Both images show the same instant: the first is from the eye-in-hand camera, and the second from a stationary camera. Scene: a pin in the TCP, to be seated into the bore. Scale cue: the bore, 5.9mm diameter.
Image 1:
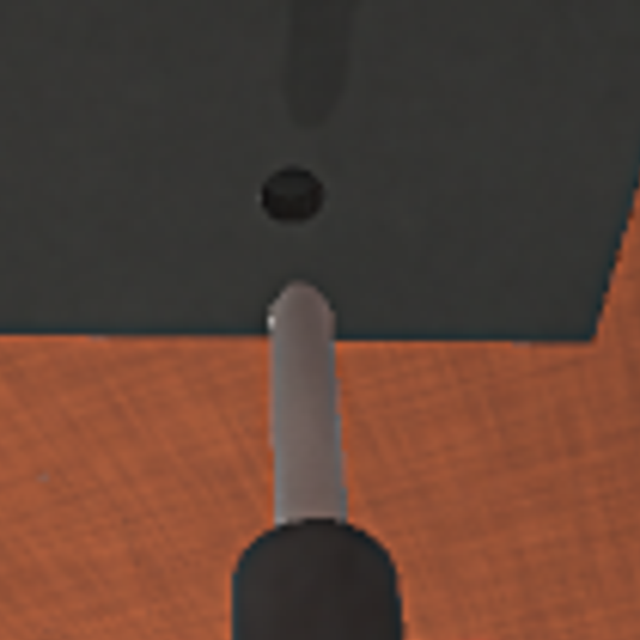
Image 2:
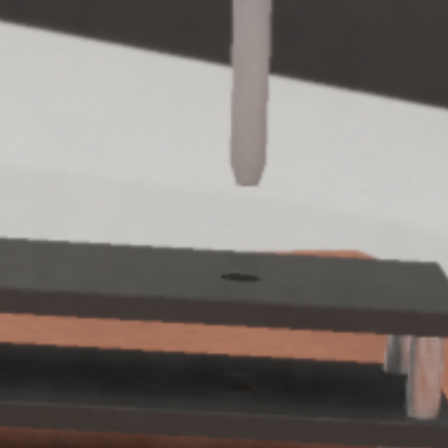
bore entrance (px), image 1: (292, 196)
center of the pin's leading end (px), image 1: (299, 300)
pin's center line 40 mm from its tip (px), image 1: (315, 591)
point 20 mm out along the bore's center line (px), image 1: (302, 352)
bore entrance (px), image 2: (240, 277)
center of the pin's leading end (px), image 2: (247, 185)
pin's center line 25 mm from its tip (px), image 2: (252, 11)
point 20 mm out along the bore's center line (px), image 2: (250, 141)
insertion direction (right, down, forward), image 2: [-0.07, 0.96, 0.28]
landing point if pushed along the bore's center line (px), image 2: (241, 277)
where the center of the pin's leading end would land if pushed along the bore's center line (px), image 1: (293, 196)
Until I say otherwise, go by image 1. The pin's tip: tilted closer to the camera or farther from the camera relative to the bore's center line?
farther
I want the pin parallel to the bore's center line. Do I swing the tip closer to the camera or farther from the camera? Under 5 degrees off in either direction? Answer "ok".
closer
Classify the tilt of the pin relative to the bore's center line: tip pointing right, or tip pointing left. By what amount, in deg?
0 degrees
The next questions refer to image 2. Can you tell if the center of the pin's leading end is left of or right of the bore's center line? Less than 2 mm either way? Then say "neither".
neither
